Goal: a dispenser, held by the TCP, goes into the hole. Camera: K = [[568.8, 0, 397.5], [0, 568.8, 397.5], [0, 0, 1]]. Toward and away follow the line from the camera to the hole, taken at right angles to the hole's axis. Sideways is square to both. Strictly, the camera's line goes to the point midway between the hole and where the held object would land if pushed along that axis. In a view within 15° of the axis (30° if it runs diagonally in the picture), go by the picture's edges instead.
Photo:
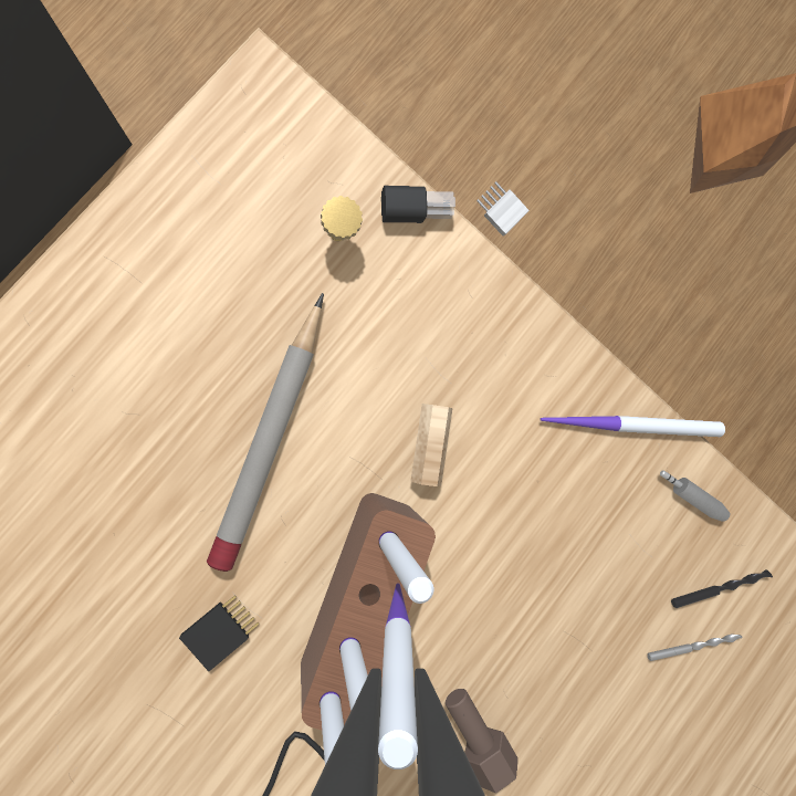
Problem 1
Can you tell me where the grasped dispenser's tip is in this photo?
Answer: (398, 585)

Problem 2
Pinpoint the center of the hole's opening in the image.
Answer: (369, 594)

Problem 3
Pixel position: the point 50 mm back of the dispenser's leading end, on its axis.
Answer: (398, 636)

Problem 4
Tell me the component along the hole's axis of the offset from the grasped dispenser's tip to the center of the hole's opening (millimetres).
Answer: 15 mm

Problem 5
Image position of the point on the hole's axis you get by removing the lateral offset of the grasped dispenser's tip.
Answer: (374, 607)

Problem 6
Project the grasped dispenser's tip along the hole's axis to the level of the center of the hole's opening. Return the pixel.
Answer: (391, 573)

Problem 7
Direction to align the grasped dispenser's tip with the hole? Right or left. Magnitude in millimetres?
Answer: left, 12 mm

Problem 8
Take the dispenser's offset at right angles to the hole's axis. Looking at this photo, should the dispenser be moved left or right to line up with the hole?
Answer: It should be moved left.

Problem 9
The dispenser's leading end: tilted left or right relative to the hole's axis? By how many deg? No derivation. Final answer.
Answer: right, 9°

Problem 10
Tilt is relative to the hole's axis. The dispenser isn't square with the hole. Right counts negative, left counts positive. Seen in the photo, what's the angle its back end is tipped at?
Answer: 9°

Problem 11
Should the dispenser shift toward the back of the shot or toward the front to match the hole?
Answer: Toward the back
